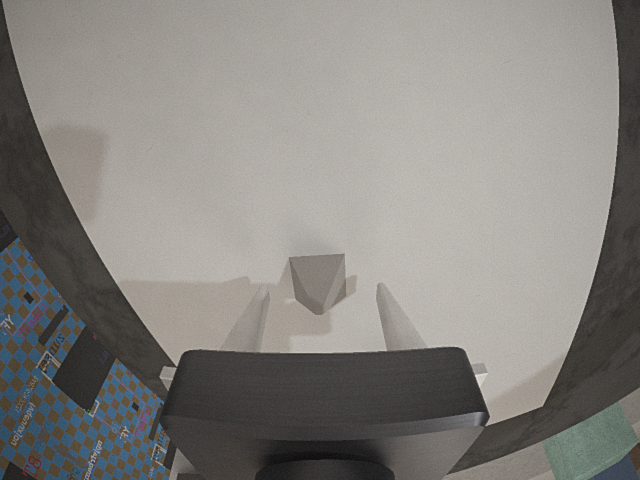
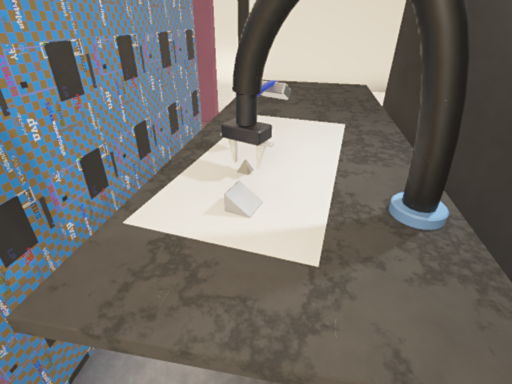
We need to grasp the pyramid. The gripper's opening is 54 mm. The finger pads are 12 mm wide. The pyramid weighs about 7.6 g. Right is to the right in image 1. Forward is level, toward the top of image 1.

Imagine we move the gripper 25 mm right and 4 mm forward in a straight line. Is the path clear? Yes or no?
No
